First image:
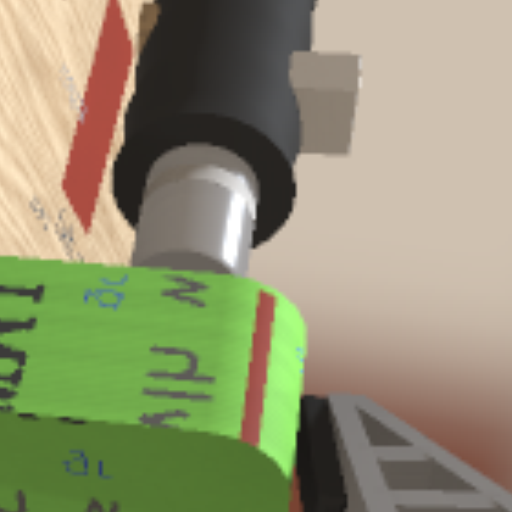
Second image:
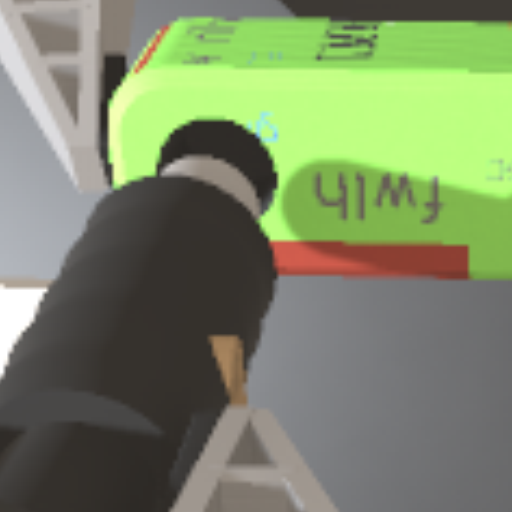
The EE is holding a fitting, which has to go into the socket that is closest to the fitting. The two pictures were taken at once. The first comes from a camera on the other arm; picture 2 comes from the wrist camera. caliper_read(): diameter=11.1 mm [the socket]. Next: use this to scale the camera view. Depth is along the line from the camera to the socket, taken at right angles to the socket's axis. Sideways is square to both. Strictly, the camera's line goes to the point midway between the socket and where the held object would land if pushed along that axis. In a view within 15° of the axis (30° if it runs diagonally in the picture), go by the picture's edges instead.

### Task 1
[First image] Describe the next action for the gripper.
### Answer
It's lined up and straight, so guide it straight in.
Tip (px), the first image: x=184, y=292
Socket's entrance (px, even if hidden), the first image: x=175, y=345
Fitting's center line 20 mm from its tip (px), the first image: x=211, y=134
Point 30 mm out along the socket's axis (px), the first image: x=217, y=103
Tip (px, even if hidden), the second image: x=205, y=206
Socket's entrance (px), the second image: x=217, y=176
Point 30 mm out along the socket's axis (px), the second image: x=149, y=325
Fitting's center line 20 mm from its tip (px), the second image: x=160, y=308
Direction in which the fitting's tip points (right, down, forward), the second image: [0.05, -0.59, 0.81]
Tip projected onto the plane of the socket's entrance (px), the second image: x=217, y=179
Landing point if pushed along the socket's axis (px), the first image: x=174, y=348
